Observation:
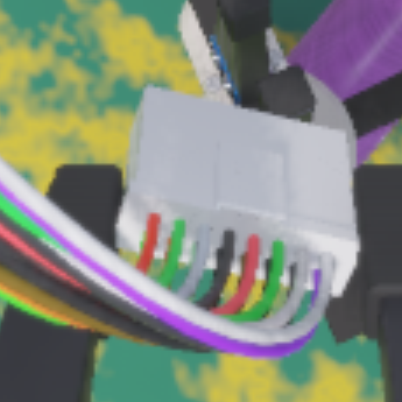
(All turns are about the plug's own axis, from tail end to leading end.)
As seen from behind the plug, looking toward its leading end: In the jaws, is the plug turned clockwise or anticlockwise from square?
clockwise
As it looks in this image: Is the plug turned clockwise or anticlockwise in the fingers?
clockwise
